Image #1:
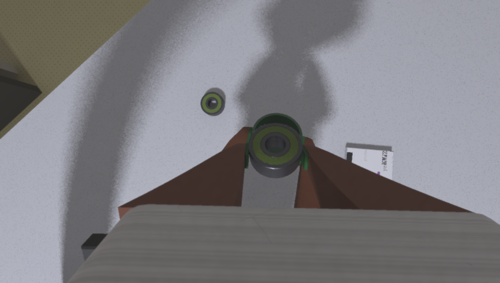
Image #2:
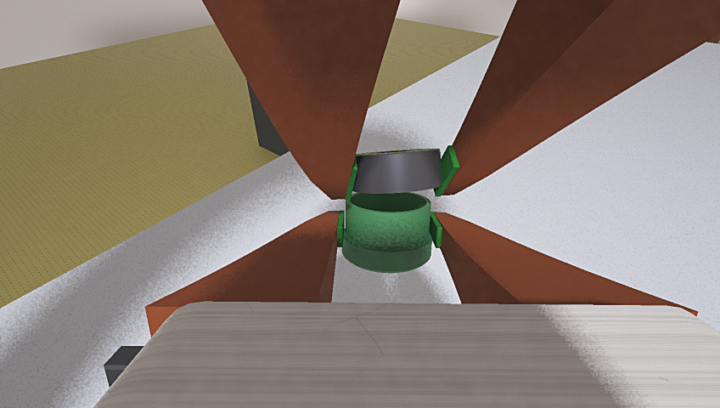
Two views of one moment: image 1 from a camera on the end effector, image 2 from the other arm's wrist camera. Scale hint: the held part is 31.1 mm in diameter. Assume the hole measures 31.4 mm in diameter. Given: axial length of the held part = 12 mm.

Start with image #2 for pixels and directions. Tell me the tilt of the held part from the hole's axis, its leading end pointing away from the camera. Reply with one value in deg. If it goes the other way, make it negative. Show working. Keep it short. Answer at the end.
If it were straight, the held part would be seen about 76° from end-on
It's seen about 83° from end-on
Its back end leans 83 - 76 = 7° farther from the camera, so its leading end points closer to the camera
So: -7
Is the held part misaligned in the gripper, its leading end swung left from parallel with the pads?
No
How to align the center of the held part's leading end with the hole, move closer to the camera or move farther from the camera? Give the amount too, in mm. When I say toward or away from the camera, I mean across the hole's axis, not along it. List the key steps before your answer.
Image #2: leading end at (395, 186), hole at (388, 200)
Image #1: leading end at (274, 154), hole at (276, 134)
Let g be the gap along the axis, d the offset away from image #2's camera, and s the offset to the right in image #2
s ≈ 2.8 mm
In image #2 it looks 4.8 mm out along the axis: 0.96 g + 0.27 d = 4.8
In image #1 it looks -12.4 mm out along the axis: 0.46 g + 0.88 d - 0.07 s = -12.4
Solving: g = 10.4 mm, d = -19.3 mm
So: 19.3 mm farther
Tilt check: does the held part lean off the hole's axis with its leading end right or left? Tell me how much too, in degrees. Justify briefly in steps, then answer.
Leading end at (395, 186)
10 mm back along its center line: (394, 157)
If it were straight, that would be at (397, 158)
The difference has a component of 2.9 px left
At about 2.93 px/mm, that's 2.9 / 2.93 = 1.0 mm
Its back end leans asin(1.0 / 10) = 6° that way, so its leading end points right
So: 6° right
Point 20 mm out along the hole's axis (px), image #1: (279, 119)
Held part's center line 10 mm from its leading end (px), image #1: (275, 146)
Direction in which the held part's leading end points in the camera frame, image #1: [0.07, 0.55, 0.83]
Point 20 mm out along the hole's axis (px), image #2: (389, 151)
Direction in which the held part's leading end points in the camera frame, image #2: [0.07, 0.98, 0.16]
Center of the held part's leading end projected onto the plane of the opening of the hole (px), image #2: (394, 215)
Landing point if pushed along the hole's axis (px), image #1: (273, 161)
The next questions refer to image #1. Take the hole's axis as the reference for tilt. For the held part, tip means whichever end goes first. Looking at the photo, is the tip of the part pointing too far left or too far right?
It's pointing too far right.
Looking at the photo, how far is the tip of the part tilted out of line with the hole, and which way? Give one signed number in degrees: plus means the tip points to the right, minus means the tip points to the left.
5°
